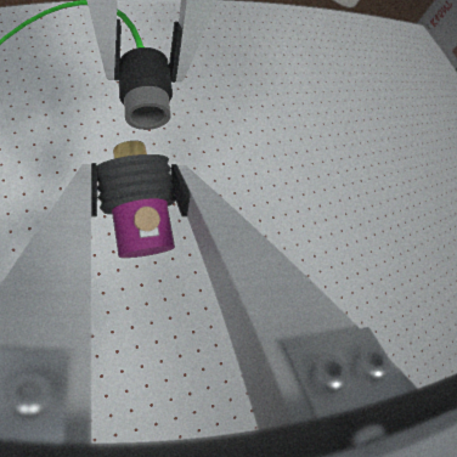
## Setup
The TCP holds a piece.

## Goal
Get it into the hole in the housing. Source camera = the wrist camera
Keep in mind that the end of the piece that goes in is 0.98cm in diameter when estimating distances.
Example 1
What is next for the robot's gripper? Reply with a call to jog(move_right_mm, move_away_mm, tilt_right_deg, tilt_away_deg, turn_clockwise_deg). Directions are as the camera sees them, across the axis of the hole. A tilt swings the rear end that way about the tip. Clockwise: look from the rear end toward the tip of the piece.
jog(6.4, -0.1, -7, -8, 0)
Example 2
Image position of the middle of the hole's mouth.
[147, 117]
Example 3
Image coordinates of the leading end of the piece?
[128, 147]
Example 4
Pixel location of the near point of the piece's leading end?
[128, 140]
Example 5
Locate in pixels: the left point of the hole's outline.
[131, 118]
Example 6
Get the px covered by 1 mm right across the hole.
3.2
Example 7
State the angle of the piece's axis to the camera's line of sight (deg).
67°
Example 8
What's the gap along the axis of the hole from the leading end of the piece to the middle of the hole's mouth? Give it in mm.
10.4 mm
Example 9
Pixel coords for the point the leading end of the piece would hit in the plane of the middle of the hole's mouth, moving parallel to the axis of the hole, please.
[127, 118]
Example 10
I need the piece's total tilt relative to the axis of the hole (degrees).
11°
